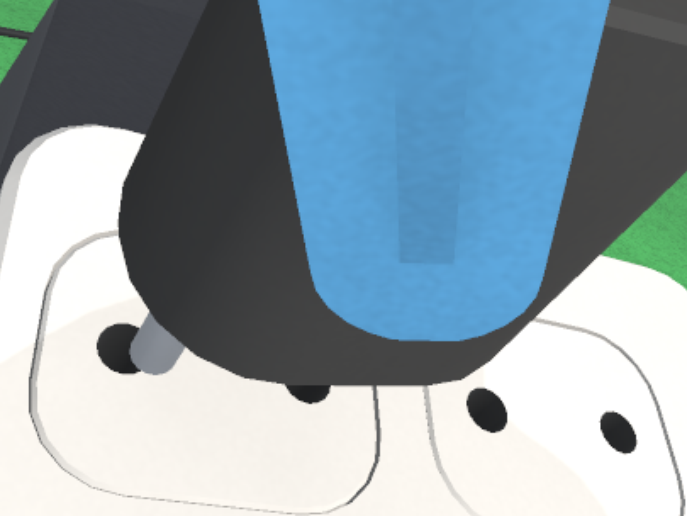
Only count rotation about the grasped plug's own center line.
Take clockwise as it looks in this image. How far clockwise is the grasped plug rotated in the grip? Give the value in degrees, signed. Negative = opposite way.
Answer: -17

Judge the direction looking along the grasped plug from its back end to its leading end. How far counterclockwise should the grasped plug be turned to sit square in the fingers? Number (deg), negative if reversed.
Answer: -17

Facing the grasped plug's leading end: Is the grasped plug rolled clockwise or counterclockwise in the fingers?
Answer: clockwise

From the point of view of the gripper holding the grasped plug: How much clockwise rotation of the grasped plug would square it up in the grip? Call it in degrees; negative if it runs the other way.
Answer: +17
